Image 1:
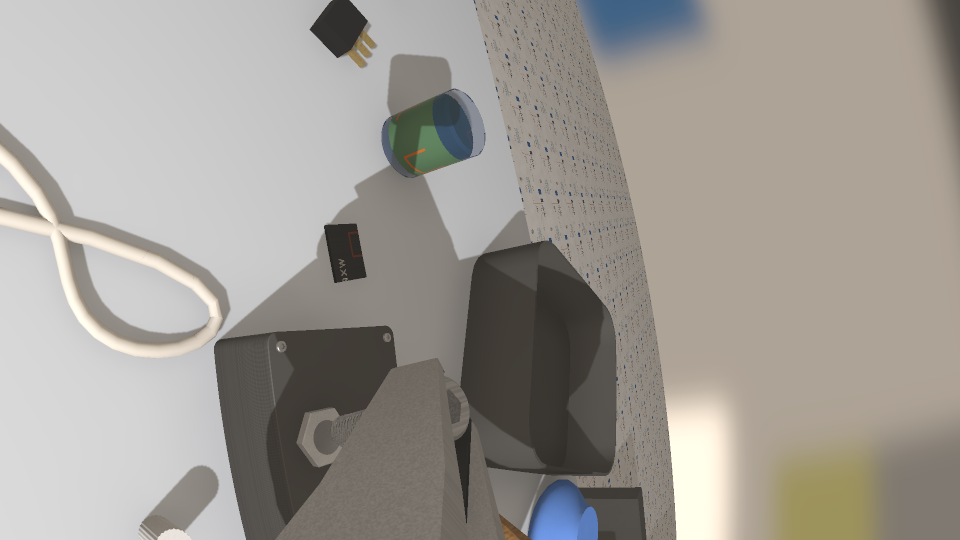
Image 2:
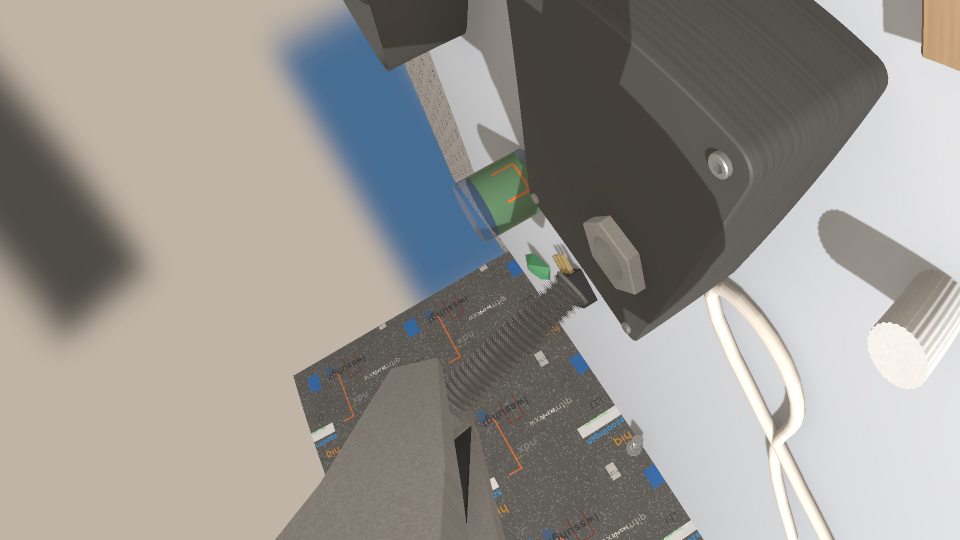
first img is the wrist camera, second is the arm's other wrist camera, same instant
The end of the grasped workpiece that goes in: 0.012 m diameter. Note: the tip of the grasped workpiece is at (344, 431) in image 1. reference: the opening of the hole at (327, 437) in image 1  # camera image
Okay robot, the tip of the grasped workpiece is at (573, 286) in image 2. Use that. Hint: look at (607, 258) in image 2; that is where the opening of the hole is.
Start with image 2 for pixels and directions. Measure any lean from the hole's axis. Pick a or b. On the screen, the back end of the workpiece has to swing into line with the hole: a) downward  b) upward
b
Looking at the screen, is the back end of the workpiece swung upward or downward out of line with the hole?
downward
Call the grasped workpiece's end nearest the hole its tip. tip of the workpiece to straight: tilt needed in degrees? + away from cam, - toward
+9°
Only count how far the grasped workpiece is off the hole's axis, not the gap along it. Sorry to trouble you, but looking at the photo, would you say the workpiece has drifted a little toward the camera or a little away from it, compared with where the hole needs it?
away
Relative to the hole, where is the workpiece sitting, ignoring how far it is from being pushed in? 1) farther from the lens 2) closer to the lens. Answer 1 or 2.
1
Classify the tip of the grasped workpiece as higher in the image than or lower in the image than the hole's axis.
Lower
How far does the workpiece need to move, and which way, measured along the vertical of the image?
1.5 mm toward the top
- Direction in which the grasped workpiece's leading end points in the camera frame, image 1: [-0.71, 0.37, 0.60]
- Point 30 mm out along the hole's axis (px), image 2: (510, 317)
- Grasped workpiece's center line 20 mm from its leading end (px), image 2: (518, 337)
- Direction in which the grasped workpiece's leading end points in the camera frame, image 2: [0.72, -0.69, -0.07]
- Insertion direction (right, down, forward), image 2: [0.86, -0.50, 0.06]
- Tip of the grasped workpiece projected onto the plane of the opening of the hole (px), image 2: (608, 265)
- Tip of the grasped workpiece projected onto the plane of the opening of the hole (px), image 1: (324, 429)
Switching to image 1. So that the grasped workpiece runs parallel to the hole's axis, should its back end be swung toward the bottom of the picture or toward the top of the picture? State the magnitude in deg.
Down, 9 degrees
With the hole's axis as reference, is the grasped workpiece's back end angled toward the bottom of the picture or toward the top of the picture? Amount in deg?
Up, 9 degrees
